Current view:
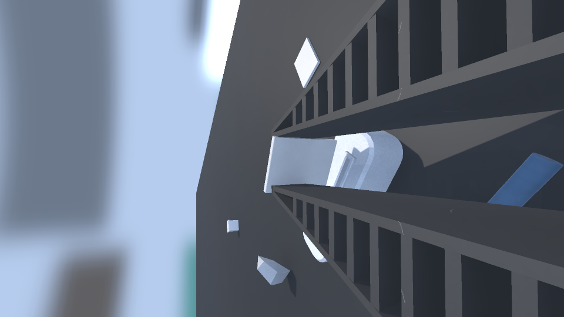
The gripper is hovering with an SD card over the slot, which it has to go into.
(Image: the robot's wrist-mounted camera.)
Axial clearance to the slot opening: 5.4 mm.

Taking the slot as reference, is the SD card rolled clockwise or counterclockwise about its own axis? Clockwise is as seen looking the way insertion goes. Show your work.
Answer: Across its leading end, its midline runs from [324, 187] to [336, 140]
Matched to the slot, that would run from [322, 185] to [338, 141]
So it's rolled about 9° counterclockwise
Answer: Counterclockwise
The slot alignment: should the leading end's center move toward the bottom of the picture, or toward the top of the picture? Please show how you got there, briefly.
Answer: Leading end at [330, 164], slot at [338, 181]
Gap along the axis ≈ 5.4 mm
Pushed straight in, it lands at [339, 165]
Its miss has a component of 16.4 px toward the top of the picture
Scale that way ≈ 2.09 px/mm
Offset = 16.4 / 2.09 = 7.8 mm
Answer: Down
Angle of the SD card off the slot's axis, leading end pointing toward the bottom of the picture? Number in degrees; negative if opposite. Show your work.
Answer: Leading end at [330, 164]
30 mm back along its center line: [273, 165]
If it were straight, that would be at [270, 161]
The difference has a component of 3.7 px toward the bottom of the picture
At about 2.43 px/mm, that's 3.7 / 2.43 = 1.5 mm
Its rear end leans asin(1.5 / 30) = 3° that way, so its leading end points toward the top of the picture
Answer: -3
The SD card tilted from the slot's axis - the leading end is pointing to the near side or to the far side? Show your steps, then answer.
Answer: Leading end at [330, 164]
30 mm back along its center line: [273, 165]
If it were straight, that would be at [270, 161]
The difference has a component of 2.1 px to the near side
At about 0.93 px/mm, that's 2.1 / 0.93 = 2.3 mm
Its rear end leans asin(2.3 / 30) = 4° that way, so its leading end points to the far side
Answer: Far side
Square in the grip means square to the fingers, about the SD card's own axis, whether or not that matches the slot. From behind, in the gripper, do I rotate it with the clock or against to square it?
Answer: against
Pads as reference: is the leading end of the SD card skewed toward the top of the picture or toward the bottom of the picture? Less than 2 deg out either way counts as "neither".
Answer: neither
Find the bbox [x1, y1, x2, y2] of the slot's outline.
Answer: [328, 157, 349, 203]
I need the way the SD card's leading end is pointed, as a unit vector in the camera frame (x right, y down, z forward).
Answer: [0.87, 0.00, 0.49]
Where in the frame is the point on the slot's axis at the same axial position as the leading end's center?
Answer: [328, 181]
